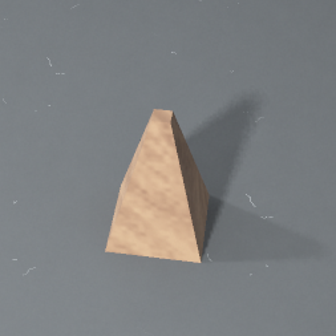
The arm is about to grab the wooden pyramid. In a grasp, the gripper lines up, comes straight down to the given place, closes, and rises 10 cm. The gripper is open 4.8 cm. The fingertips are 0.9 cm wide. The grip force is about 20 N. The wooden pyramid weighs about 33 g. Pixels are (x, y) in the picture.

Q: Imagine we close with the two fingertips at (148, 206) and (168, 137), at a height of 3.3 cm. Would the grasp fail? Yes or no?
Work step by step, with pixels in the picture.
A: Way in: clear.
The fingers overlap it by 3.4 cm from their tips.
Width at the pads: 2.6 cm
Once gripped, the pads press on it about 15° from head-on.
Weight: about 33 g
Center of mass: (159, 192), 0.1 cm horizontally from the middle of where it's gripped
The pads can hold that.
Answer: No
